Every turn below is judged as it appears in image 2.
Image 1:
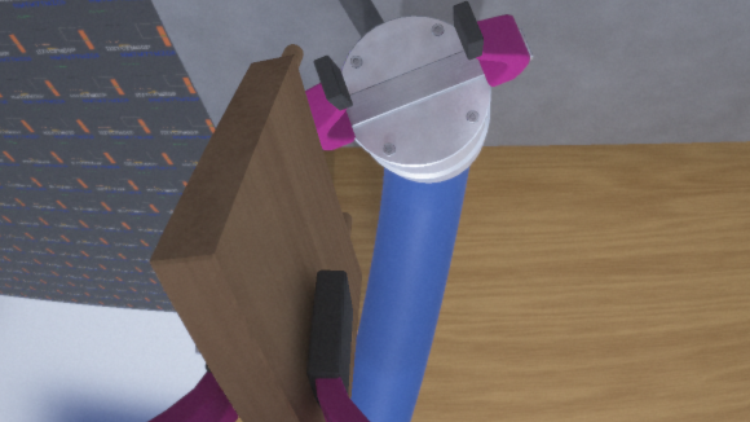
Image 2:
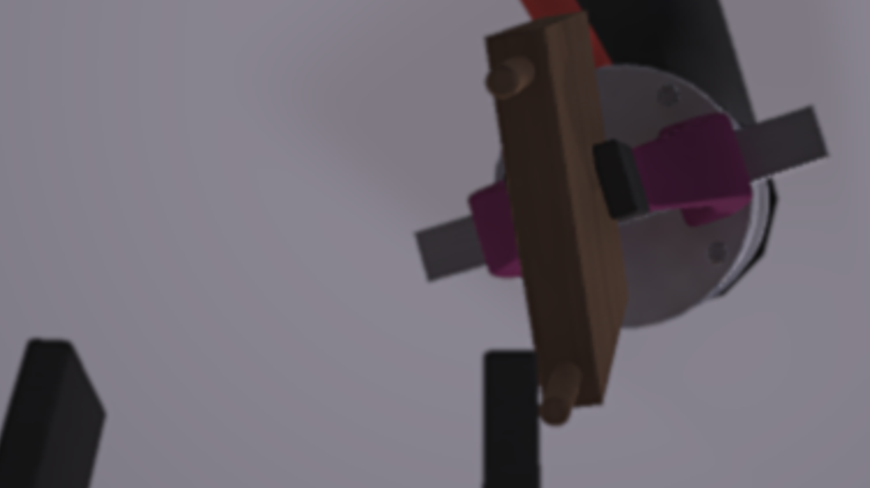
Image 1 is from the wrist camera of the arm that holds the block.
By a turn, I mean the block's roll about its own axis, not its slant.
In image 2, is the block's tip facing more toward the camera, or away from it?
toward
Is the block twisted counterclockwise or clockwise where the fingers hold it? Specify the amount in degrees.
clockwise, 10.3°
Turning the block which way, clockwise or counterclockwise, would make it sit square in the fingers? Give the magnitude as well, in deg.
counterclockwise, 10.3°
